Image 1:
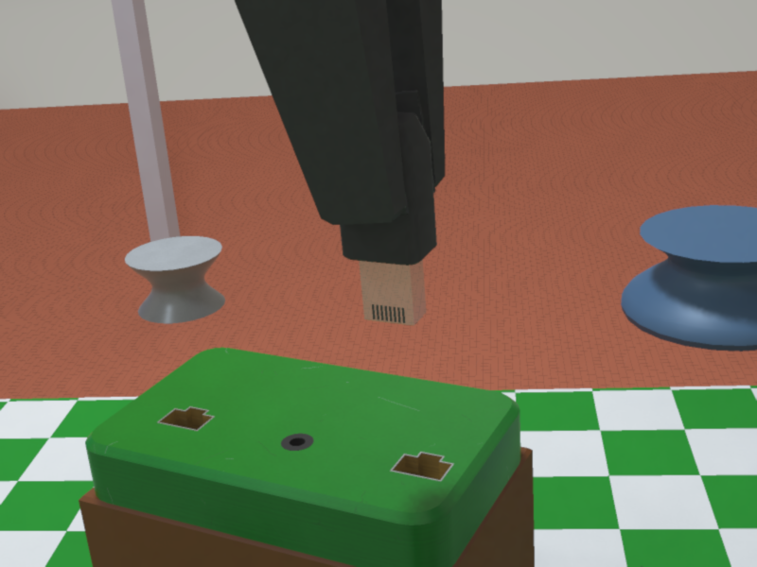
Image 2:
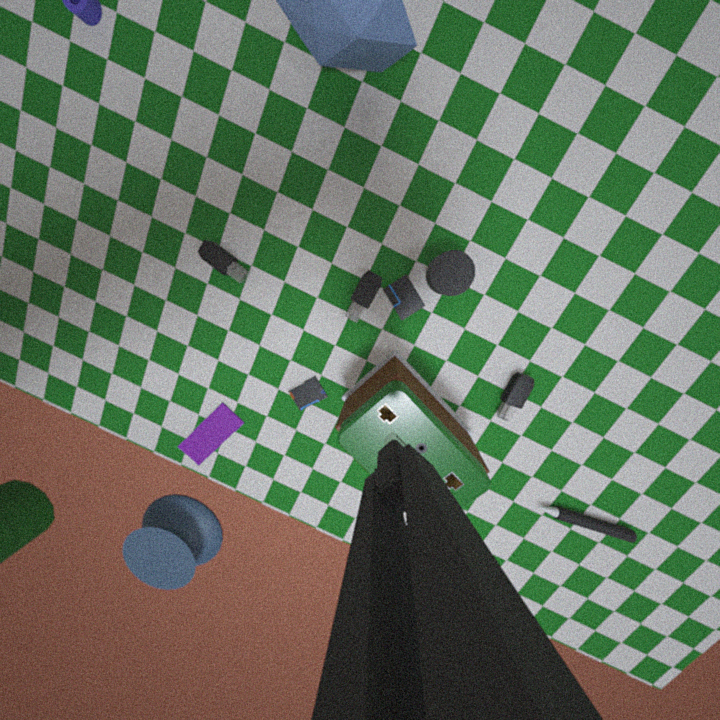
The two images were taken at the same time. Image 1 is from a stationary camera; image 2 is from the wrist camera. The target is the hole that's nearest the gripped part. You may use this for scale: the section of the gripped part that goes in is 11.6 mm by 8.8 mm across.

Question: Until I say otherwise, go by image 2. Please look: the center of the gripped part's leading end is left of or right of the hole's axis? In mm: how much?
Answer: right, 4.5 mm
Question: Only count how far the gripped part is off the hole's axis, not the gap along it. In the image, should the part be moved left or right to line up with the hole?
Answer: Left
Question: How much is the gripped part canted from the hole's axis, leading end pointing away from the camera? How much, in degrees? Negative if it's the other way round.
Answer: +1
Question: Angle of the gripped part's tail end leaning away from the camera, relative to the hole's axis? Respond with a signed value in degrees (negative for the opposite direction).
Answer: -1
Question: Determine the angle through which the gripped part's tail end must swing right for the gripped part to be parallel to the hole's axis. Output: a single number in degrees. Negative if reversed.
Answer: -1
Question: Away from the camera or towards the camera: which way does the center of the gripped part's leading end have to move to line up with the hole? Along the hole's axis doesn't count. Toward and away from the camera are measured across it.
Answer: away
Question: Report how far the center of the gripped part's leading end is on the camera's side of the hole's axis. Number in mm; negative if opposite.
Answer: +1.5
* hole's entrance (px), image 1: (422, 467)
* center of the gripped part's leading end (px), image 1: (395, 316)
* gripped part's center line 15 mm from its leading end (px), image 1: (390, 251)
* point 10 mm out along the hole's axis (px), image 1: (419, 429)
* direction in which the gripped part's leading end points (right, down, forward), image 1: [0.08, 0.92, 0.39]
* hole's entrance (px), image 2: (387, 413)
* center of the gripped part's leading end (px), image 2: (396, 441)
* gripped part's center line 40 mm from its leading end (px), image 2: (400, 490)
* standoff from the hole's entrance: 40.0 mm
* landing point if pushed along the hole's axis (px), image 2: (394, 411)
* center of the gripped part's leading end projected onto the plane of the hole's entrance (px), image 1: (406, 475)
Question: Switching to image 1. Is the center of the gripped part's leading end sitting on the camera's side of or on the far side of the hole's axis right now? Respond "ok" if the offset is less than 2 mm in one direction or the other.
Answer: camera's side
